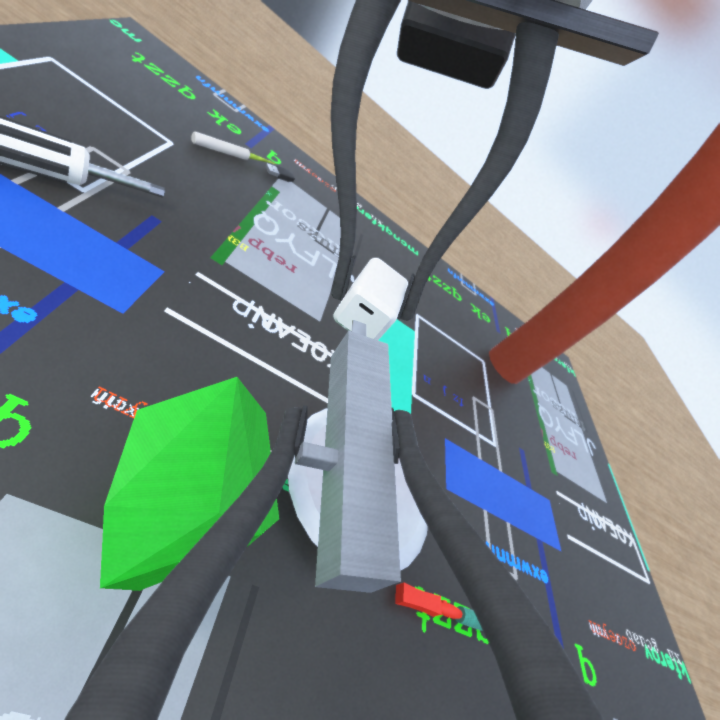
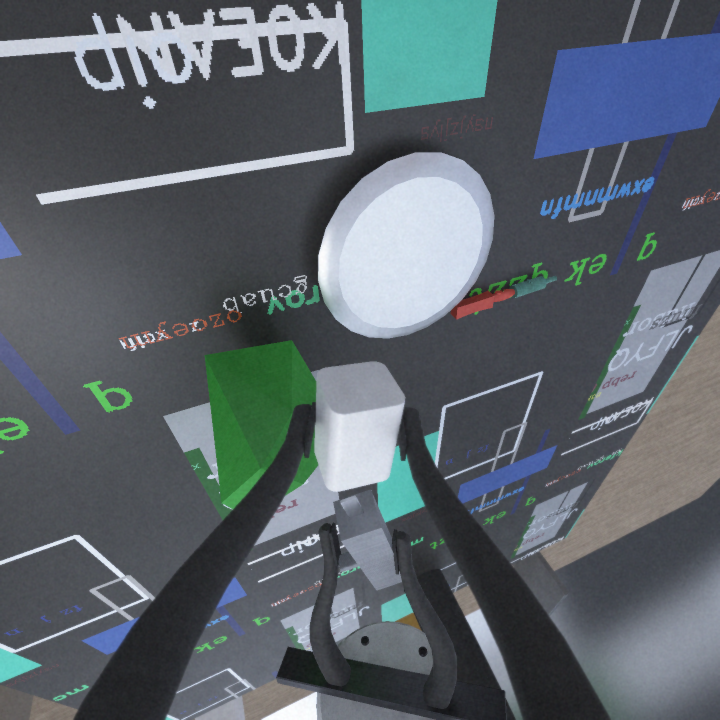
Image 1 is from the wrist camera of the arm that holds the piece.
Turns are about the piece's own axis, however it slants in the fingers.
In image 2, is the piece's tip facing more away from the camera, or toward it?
Toward
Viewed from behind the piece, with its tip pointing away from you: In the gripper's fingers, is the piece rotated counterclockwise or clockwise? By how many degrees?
Clockwise, 24.1°
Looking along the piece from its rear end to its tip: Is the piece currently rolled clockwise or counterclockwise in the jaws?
Clockwise
